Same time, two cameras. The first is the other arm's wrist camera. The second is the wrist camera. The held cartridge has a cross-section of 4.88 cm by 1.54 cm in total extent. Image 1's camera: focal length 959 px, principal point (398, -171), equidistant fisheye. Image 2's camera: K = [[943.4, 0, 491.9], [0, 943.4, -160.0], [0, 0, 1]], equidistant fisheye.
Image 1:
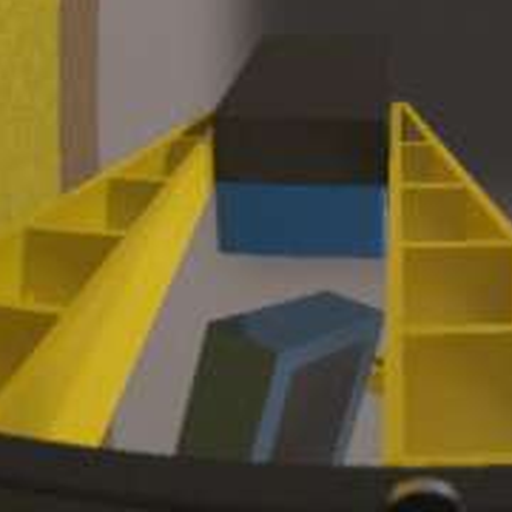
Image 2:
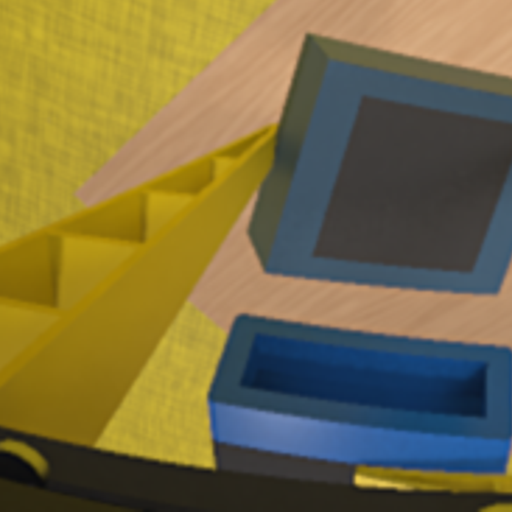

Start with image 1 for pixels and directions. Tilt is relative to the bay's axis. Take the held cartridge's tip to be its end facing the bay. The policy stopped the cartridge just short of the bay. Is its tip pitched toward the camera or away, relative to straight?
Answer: Its tip is pitched away from the camera.
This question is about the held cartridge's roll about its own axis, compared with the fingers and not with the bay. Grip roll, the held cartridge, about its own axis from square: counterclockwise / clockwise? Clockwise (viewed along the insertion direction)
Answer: Counterclockwise
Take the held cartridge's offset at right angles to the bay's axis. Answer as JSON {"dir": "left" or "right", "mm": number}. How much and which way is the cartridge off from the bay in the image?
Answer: {"dir": "left", "mm": 3}
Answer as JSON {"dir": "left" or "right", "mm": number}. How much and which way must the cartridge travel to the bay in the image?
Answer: {"dir": "right", "mm": 3}
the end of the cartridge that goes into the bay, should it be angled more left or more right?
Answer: left
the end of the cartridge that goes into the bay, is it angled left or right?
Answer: right
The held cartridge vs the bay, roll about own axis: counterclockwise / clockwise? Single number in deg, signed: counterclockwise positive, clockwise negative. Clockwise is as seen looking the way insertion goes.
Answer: +24
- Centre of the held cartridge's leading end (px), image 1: (305, 317)
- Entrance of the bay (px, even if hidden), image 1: (317, 189)
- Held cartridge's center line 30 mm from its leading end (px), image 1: (271, 443)
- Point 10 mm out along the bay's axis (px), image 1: (318, 236)
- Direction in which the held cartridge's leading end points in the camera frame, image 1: [0.25, -0.94, 0.21]
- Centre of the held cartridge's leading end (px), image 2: (374, 268)
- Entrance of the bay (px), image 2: (366, 376)
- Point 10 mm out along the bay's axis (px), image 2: (367, 344)
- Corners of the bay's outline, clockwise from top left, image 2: (255, 332), (487, 361), (486, 418), (238, 386)
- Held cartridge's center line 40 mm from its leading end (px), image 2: (435, 82)
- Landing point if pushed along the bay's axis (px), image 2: (368, 367)
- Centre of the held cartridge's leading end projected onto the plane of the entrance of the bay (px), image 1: (301, 189)
